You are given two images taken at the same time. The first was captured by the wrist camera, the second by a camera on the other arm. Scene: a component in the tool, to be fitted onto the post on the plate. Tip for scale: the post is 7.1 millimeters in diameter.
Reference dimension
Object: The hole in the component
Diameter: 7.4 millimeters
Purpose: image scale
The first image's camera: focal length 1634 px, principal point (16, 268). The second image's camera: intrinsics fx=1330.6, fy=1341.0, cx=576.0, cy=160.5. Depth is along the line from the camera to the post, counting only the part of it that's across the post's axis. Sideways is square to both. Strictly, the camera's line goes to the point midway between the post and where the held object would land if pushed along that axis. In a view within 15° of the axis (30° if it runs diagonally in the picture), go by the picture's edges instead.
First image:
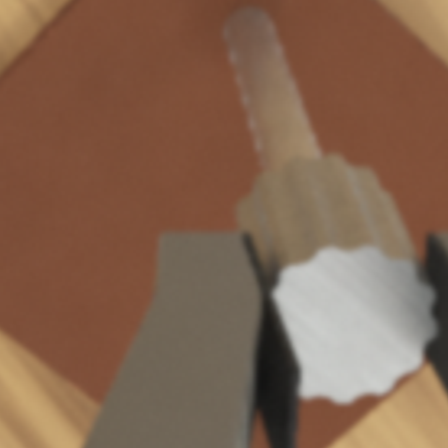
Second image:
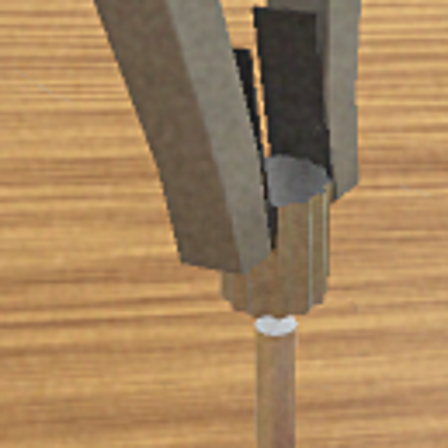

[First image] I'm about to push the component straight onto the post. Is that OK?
Yes. It's lined up and straight, so push it straight on.
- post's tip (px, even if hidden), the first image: (304, 200)
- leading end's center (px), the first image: (313, 227)
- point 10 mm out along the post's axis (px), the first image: (317, 240)
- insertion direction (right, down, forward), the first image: [0.01, -0.48, 0.88]
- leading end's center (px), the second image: (275, 289)
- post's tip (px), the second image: (275, 323)
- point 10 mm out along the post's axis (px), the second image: (276, 275)
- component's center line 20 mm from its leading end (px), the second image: (275, 189)
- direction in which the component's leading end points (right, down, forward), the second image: [-0.10, 0.89, 0.45]
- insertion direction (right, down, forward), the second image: [-0.10, 0.89, 0.45]
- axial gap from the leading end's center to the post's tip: 7.1 mm
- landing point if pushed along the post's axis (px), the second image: (275, 324)
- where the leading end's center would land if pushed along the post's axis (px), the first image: (303, 200)
